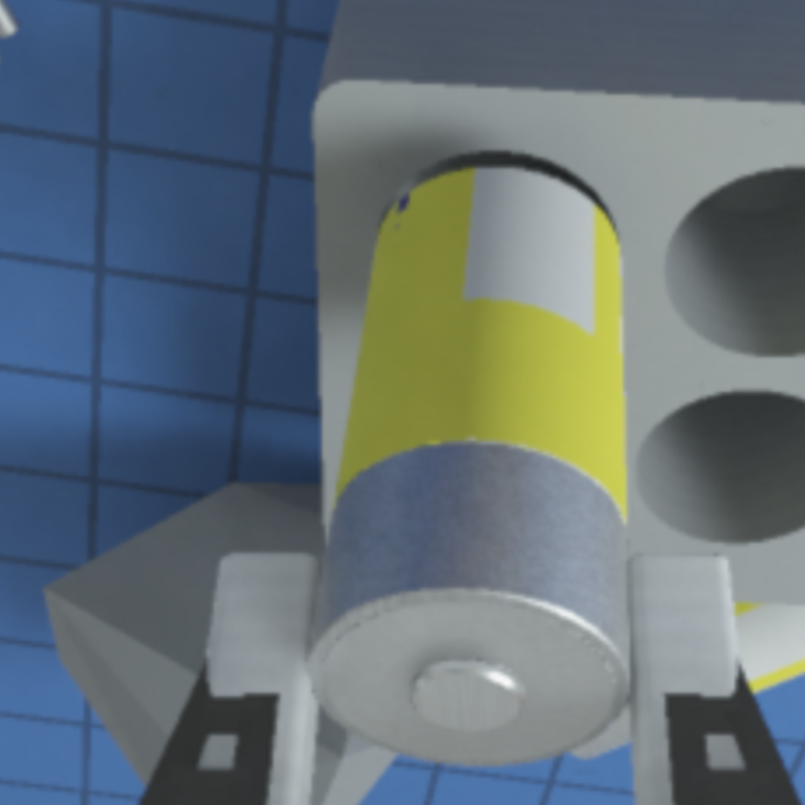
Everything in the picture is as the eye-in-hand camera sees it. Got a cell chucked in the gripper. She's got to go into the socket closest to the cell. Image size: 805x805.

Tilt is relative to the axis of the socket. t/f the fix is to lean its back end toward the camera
true
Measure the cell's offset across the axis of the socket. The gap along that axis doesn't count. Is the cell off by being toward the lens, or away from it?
Toward the lens, 4 mm.
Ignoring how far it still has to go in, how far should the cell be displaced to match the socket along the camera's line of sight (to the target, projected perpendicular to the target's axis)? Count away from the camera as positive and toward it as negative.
+4 mm
